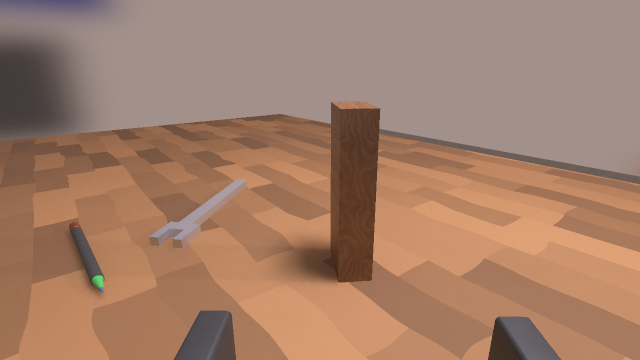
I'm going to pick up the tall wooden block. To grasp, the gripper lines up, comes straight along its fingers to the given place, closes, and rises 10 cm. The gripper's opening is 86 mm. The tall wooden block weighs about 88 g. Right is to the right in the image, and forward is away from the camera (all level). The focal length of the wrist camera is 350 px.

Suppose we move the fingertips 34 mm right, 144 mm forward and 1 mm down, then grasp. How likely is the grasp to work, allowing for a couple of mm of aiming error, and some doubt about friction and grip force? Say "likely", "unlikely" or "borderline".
likely

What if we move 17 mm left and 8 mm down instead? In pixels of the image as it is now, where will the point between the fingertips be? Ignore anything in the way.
[311, 357]

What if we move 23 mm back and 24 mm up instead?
[372, 331]

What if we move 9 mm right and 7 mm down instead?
[386, 355]

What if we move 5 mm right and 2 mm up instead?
[374, 333]
